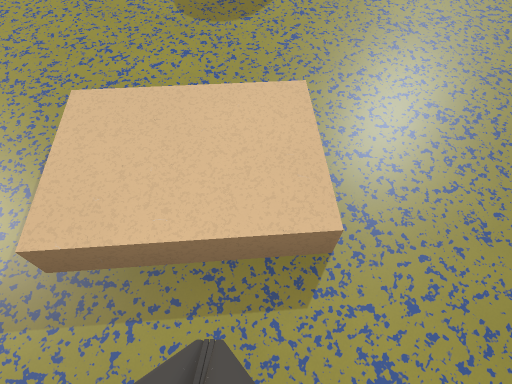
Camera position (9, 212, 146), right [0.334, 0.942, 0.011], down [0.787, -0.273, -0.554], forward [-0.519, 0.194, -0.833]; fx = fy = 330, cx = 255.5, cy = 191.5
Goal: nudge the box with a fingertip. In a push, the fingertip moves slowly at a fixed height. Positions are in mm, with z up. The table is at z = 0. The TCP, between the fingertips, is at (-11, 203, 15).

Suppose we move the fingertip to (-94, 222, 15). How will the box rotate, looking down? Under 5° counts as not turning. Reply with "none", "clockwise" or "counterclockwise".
counterclockwise

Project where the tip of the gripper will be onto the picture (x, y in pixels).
(204, 170)
